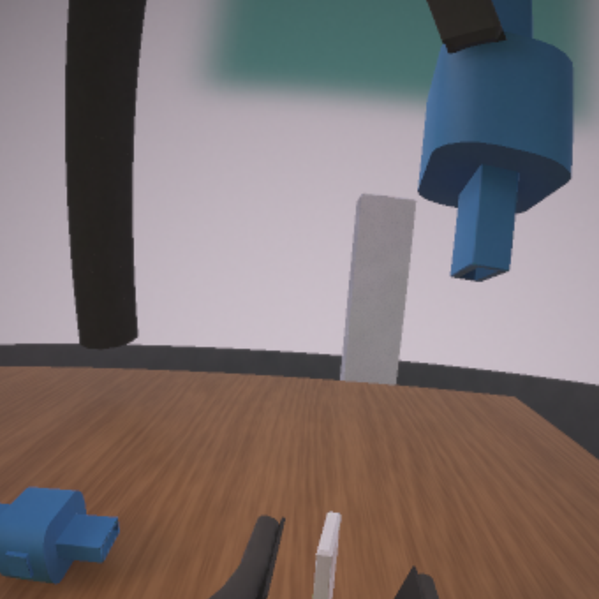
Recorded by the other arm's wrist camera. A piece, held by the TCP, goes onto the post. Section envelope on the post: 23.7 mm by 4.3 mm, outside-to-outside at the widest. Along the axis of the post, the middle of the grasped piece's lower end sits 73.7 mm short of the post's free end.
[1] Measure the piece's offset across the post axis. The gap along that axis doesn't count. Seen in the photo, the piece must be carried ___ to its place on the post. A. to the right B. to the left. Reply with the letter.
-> B

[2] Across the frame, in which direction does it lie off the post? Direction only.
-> right

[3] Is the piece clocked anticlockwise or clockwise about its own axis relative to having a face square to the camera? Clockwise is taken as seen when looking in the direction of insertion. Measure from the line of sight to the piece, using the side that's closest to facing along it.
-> Anticlockwise

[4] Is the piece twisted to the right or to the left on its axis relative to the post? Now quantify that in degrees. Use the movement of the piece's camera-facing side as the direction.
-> Right, 2.0°

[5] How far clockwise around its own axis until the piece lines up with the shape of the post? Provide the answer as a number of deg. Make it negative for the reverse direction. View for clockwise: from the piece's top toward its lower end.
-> 2.0

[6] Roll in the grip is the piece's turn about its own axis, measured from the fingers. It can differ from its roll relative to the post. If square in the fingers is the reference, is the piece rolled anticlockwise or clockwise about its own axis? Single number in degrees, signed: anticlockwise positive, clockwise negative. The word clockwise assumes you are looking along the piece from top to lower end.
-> 21.0

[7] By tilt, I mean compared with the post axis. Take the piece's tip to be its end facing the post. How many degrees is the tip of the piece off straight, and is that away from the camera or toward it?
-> 6.5°, toward the camera

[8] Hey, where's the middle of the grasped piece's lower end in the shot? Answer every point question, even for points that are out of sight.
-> (476, 274)

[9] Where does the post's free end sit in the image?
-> (329, 530)

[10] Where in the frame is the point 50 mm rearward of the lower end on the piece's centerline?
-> (492, 94)

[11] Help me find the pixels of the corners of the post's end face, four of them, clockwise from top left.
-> (328, 510), (340, 512), (331, 552), (318, 550)

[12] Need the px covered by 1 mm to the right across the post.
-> 3.5

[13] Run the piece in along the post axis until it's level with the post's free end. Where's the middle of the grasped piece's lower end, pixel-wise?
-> (432, 541)

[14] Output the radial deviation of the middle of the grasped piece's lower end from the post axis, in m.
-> 0.0294 m
